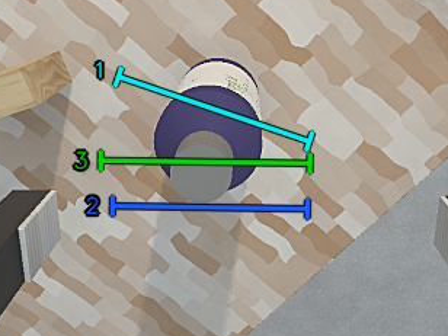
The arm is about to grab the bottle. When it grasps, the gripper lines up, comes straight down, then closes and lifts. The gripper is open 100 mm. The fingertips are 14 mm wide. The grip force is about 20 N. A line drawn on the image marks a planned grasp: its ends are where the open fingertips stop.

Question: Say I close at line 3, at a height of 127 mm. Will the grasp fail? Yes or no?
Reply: No
